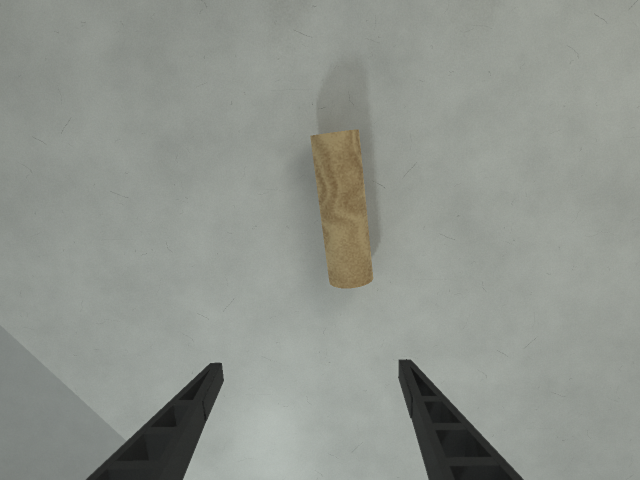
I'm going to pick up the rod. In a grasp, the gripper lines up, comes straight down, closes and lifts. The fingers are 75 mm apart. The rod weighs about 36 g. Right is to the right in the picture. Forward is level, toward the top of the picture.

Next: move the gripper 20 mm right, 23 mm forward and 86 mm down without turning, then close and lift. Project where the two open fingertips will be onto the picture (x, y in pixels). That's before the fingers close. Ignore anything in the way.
(288, 257) and (406, 254)

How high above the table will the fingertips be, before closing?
15 mm

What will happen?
It's held firmly, and lifts cleanly.

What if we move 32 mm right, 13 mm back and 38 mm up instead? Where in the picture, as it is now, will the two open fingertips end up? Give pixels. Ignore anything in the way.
(287, 474) and (512, 472)

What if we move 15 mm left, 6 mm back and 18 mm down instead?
(203, 359) and (359, 356)

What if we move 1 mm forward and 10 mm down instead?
(229, 356) and (394, 353)

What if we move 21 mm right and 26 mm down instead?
(278, 340) and (430, 337)
